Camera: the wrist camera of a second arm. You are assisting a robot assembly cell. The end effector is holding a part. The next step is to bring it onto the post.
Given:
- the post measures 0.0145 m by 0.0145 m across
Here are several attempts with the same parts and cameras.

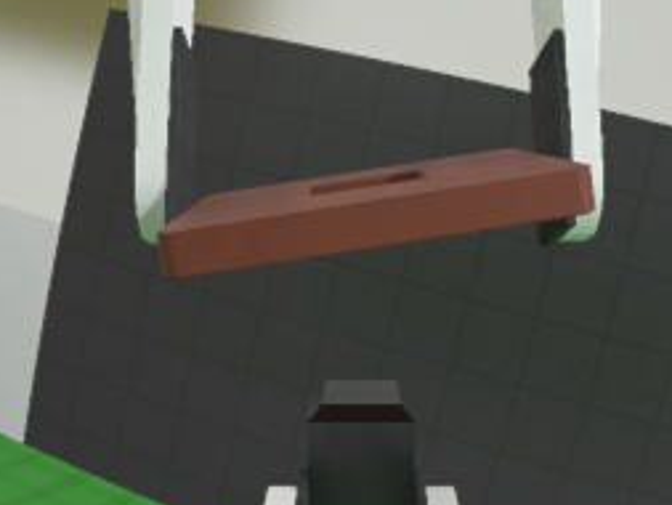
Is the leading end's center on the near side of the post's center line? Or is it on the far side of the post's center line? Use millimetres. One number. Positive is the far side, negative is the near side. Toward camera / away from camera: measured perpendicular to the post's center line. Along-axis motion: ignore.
-4.8
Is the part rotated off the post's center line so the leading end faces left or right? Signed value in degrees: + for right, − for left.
8.7
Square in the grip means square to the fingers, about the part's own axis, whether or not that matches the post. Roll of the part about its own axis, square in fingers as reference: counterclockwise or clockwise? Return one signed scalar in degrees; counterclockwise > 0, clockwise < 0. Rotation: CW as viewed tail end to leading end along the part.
-0.1
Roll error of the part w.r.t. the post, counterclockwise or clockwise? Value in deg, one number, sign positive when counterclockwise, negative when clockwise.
2.2
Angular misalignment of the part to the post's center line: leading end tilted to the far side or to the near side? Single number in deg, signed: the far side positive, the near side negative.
-0.5
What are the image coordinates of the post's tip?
(361, 391)
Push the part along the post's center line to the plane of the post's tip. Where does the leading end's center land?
(371, 402)

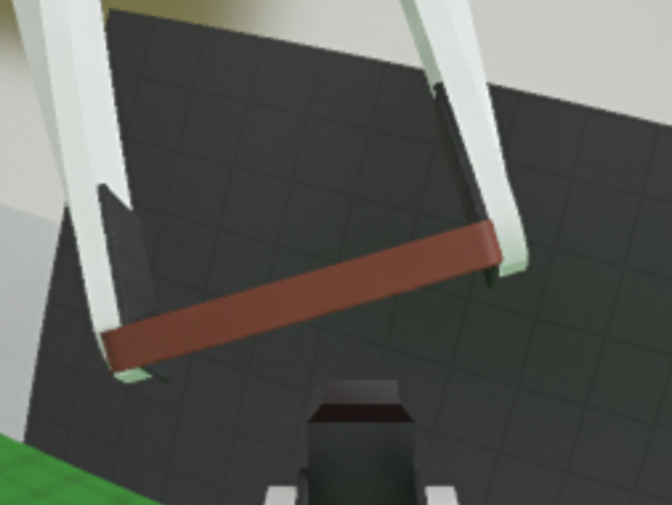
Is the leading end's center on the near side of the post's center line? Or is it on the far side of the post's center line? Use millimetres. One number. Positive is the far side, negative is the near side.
0.0
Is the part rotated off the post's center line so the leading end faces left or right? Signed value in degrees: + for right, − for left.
16.0
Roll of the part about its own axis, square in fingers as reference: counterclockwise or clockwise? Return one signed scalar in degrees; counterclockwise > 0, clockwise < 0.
0.0
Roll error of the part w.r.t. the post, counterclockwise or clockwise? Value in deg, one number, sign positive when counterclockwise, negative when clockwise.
0.0
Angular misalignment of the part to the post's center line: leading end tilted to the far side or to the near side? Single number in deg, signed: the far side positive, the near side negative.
-10.3
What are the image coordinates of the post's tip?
(361, 391)
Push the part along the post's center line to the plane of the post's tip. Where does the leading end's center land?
(318, 391)

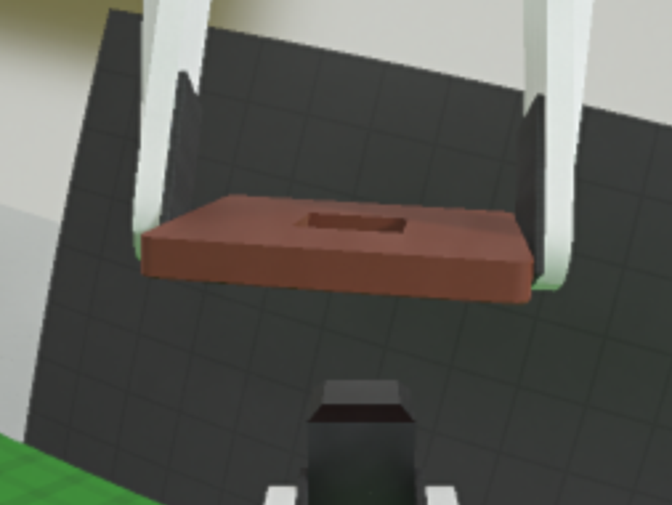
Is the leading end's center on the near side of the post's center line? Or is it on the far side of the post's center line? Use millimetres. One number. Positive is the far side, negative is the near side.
5.6
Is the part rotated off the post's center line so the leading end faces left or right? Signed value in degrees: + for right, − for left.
-2.8
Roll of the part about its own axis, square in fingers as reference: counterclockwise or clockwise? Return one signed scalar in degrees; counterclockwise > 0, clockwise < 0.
-5.9
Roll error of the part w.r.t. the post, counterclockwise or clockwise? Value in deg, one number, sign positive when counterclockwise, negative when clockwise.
-6.0
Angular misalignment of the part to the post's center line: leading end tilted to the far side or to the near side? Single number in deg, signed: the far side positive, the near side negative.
0.4
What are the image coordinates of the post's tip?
(361, 391)
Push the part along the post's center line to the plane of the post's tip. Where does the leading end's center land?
(351, 379)

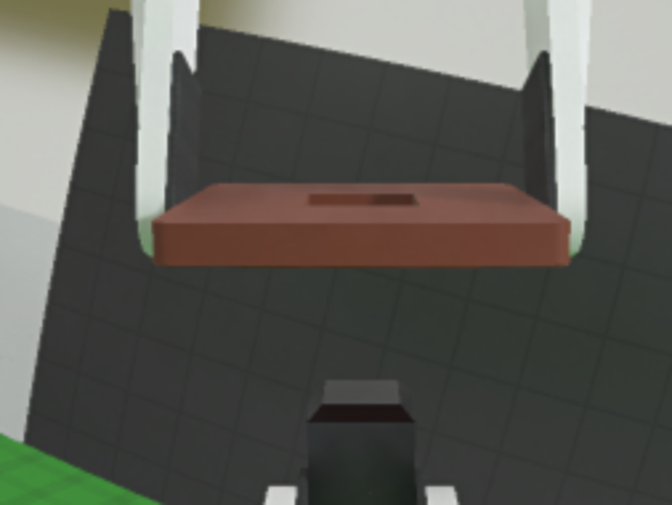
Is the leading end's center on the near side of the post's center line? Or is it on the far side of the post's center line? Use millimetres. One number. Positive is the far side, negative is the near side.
0.0
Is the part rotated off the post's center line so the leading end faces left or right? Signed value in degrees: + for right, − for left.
0.0
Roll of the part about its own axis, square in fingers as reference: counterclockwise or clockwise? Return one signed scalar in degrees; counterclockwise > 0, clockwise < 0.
0.0
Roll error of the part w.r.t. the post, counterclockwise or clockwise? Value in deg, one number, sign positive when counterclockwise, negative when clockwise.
0.0
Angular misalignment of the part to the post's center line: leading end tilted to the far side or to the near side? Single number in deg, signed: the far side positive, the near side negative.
0.0
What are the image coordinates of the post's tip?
(361, 391)
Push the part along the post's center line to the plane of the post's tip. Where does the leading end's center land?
(361, 391)

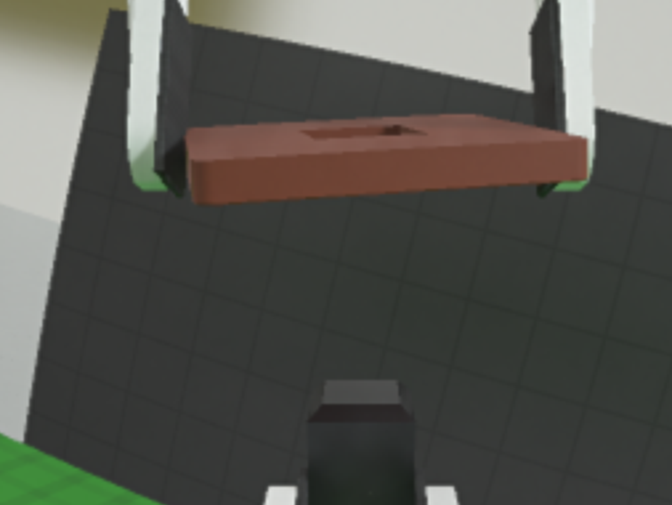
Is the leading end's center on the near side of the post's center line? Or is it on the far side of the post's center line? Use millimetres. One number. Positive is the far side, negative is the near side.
3.4
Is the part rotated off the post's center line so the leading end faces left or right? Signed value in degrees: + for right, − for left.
2.0
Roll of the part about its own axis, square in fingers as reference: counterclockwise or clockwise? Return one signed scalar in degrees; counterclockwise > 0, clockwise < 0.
12.0
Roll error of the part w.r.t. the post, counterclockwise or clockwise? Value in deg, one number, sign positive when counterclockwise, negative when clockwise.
12.0
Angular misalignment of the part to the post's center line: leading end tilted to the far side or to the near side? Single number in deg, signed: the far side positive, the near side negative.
3.0
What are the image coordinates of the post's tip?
(361, 391)
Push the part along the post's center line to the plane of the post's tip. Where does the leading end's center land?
(361, 384)

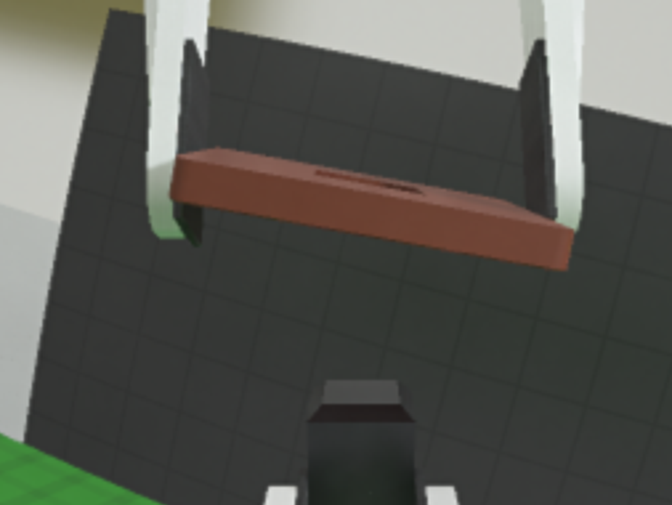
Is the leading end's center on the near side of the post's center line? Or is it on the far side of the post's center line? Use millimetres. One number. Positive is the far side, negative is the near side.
3.3
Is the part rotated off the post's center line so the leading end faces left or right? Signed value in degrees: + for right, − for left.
-10.6
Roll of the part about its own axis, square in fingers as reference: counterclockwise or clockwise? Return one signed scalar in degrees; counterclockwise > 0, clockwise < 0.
2.4
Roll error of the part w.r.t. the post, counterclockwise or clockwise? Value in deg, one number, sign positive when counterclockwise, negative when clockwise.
2.2
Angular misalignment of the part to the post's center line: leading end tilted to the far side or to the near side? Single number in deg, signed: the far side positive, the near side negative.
-2.2
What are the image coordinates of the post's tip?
(361, 391)
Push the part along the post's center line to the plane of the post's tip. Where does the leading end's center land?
(361, 384)

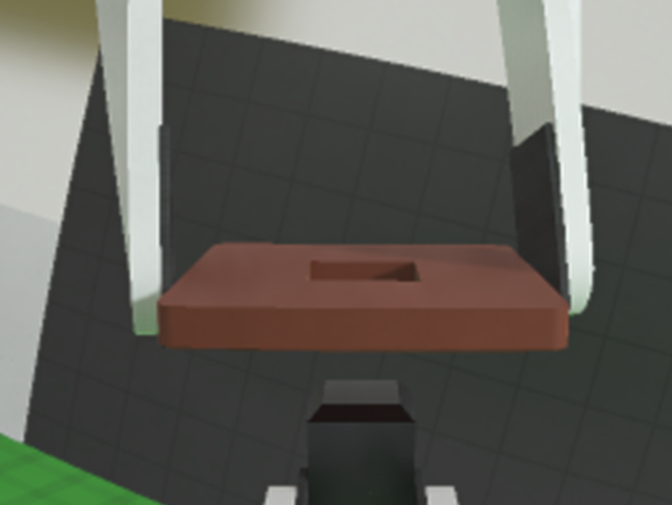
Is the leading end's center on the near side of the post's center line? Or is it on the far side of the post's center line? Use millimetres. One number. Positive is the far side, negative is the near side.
0.1
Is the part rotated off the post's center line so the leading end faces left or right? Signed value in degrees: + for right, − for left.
-0.4
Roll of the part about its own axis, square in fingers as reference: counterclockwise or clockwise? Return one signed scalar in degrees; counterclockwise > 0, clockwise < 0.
-10.7
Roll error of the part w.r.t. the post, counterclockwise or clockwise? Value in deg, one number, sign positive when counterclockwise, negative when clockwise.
0.0
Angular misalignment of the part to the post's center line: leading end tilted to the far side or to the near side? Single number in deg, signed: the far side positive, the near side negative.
-0.3
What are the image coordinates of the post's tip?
(361, 391)
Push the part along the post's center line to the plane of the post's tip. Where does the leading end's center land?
(362, 391)

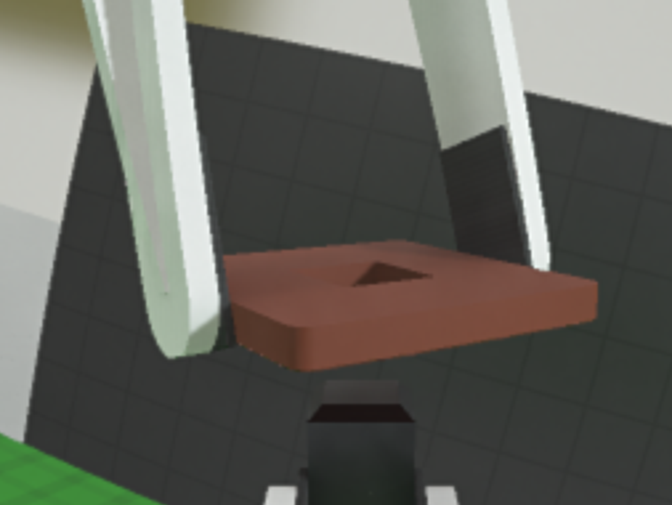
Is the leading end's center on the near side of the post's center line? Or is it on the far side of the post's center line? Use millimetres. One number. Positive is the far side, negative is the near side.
3.0
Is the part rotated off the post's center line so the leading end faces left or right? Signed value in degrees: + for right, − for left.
-0.4
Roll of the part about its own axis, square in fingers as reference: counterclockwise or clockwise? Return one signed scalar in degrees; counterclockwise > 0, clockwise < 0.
0.0
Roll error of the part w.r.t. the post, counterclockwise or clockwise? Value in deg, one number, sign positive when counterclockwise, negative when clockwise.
33.2
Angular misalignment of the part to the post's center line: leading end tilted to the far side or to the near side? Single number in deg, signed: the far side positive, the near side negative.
-0.4
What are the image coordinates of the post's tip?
(361, 391)
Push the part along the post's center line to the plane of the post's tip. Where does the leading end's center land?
(361, 385)
